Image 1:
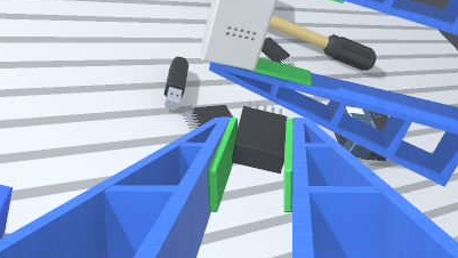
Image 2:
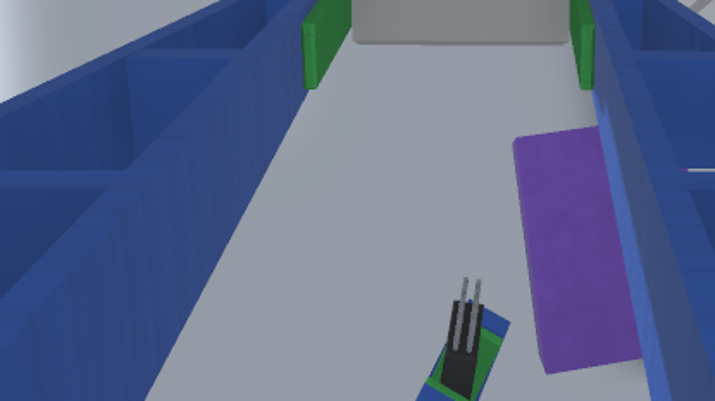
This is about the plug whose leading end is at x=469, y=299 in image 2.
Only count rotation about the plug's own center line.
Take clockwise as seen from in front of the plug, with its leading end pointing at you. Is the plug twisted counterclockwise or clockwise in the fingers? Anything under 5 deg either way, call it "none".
counterclockwise

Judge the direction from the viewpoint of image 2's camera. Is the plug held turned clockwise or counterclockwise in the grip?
counterclockwise

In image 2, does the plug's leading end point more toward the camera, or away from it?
toward

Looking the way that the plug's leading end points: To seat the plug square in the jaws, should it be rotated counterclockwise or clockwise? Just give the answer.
counterclockwise
